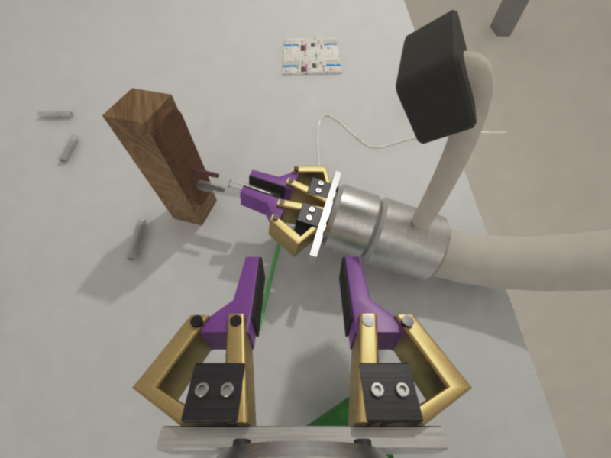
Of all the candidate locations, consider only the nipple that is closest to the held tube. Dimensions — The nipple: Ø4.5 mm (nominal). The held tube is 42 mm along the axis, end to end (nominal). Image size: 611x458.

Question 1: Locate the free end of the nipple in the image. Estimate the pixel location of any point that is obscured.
[218, 175]

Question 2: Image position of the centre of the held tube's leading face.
[229, 183]

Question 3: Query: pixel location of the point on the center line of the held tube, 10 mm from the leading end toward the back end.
[241, 187]

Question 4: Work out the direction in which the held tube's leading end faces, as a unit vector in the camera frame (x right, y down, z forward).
[-0.94, -0.31, -0.12]

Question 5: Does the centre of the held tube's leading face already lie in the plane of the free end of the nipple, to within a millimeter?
no

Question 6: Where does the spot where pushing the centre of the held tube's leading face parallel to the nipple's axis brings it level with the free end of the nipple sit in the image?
[216, 180]

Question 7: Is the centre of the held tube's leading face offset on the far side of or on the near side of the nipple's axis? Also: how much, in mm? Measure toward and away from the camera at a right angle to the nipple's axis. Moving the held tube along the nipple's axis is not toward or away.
0.8 mm to the near side

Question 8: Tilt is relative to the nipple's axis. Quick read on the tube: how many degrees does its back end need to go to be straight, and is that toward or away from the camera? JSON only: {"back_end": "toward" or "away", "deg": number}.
{"back_end": "toward", "deg": 16}

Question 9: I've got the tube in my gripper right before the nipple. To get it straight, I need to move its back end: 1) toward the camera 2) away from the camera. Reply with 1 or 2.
1

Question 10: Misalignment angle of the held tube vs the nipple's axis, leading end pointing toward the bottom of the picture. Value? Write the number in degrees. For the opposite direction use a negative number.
-7

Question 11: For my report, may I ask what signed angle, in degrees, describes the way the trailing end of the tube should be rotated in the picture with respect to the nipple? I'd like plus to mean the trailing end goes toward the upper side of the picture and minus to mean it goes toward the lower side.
+7°

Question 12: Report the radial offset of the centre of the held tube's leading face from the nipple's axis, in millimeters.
3.9
